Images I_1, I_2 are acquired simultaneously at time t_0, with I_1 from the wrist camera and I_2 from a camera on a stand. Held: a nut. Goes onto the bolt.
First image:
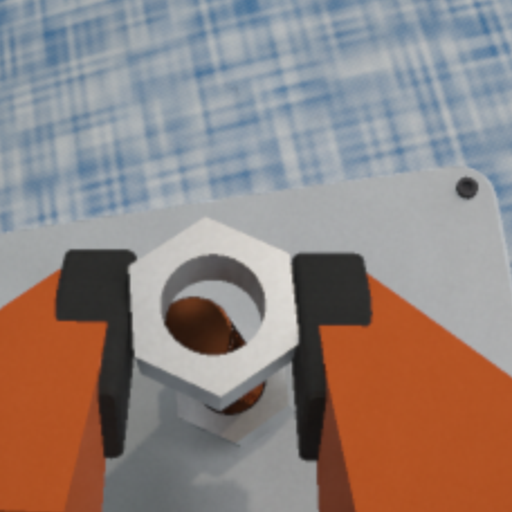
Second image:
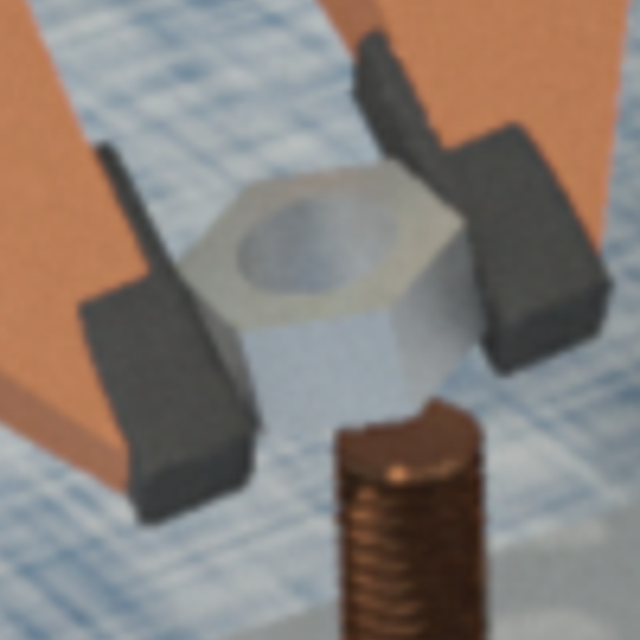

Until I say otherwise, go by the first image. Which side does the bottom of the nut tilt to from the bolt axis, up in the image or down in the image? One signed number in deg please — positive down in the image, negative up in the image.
1
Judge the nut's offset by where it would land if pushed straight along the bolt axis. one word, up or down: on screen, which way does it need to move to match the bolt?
up
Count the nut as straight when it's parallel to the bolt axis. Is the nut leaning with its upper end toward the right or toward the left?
Its upper end is leaning toward the right.
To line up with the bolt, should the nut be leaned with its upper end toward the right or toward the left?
Its upper end should be leaned toward the left.
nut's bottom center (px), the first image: [212, 326]
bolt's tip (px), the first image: [190, 336]
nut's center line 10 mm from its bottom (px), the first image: [213, 304]
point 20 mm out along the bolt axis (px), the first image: [155, 297]
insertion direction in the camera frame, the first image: [0.18, 0.28, 0.94]
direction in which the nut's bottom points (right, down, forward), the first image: [-0.01, 0.30, 0.95]
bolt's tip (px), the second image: [408, 432]
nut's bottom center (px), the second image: [345, 352]
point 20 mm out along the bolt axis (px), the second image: [400, 204]
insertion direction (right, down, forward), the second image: [0.01, 0.89, 0.45]
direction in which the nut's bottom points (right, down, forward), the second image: [0.18, 0.83, 0.53]
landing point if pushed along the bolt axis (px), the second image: [348, 441]
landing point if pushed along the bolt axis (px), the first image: [223, 340]
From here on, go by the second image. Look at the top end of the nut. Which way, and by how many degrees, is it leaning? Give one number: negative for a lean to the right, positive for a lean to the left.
+10°
